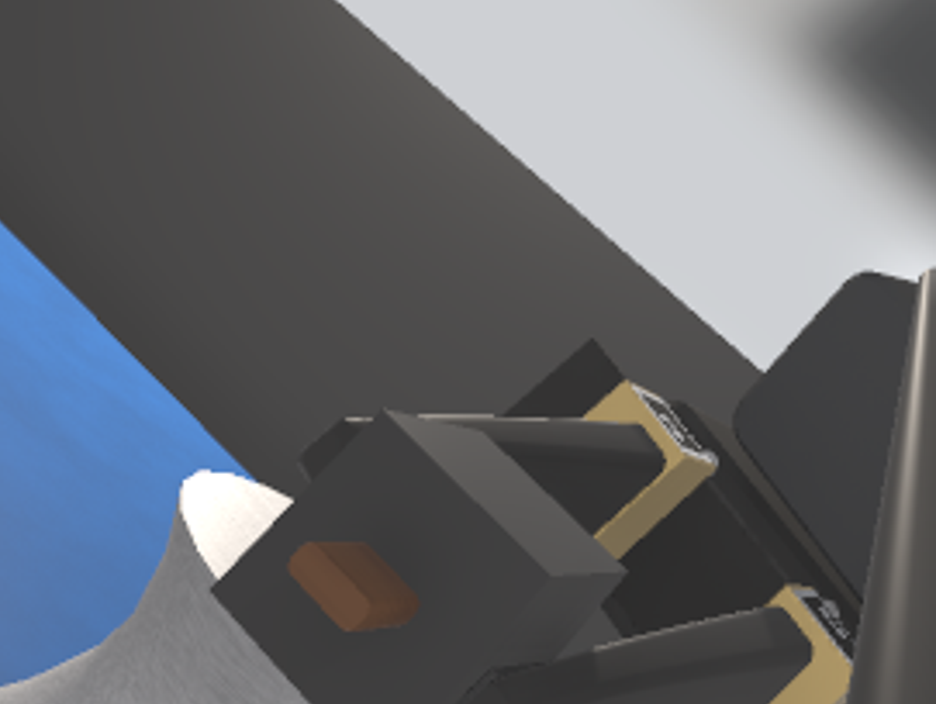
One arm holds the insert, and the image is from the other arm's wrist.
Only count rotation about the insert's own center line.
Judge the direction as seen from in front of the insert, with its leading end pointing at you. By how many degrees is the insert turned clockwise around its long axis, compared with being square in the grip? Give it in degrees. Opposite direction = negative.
-8.2
